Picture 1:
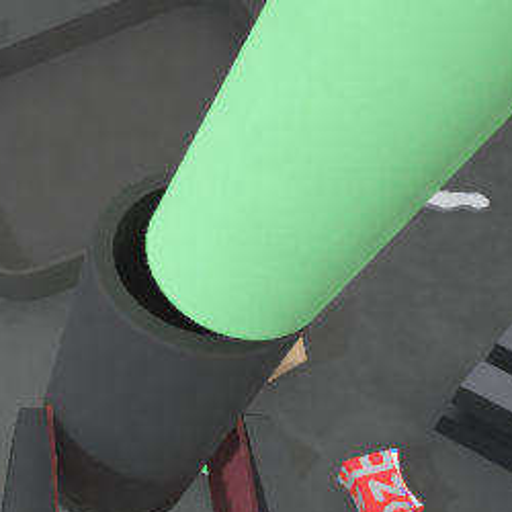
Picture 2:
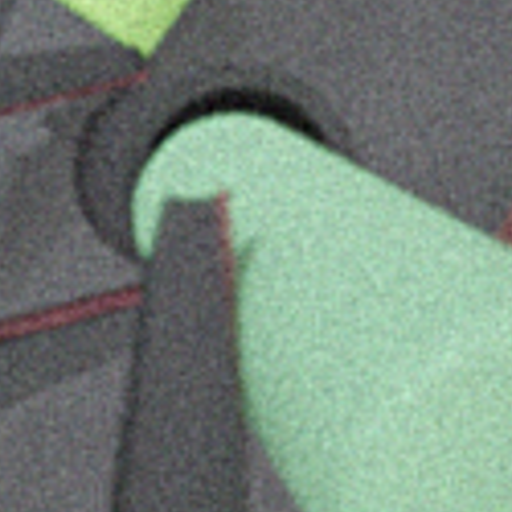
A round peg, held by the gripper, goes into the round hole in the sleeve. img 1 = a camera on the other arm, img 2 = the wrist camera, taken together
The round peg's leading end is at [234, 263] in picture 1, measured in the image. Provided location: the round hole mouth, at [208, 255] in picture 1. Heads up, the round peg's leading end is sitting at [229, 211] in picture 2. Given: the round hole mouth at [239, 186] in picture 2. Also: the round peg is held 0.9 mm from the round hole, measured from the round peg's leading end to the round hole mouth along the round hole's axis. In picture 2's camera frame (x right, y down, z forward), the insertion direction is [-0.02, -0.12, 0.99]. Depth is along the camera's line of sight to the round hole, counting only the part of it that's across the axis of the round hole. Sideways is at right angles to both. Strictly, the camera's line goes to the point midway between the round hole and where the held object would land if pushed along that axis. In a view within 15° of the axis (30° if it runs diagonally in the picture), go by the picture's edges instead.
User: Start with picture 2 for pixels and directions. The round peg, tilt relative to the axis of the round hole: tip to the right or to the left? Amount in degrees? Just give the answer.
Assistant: 1° right
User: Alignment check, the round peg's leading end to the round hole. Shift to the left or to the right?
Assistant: right
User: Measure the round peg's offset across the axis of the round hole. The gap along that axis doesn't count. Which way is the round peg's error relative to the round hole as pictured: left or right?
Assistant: Left
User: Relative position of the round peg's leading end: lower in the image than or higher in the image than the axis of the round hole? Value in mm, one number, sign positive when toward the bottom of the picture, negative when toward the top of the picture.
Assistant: 2
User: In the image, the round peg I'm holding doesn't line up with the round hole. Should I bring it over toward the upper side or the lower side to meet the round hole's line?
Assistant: upper
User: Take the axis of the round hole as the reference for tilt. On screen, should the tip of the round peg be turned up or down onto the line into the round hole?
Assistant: down
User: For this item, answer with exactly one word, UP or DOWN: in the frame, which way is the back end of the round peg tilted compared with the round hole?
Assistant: DOWN
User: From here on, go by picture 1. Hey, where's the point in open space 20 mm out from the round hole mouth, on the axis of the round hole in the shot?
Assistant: [295, 77]
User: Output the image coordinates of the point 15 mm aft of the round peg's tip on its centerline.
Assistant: [319, 146]
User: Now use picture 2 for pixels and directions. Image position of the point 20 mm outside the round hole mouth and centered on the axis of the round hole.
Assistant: [287, 196]
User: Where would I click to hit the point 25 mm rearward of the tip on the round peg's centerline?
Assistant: [281, 260]
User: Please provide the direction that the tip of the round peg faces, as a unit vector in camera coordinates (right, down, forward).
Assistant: [0.01, -0.21, 0.98]
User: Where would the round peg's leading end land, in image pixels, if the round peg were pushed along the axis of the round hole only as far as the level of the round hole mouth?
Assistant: [227, 211]
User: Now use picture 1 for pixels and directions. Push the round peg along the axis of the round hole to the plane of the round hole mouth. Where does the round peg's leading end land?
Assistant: [231, 269]
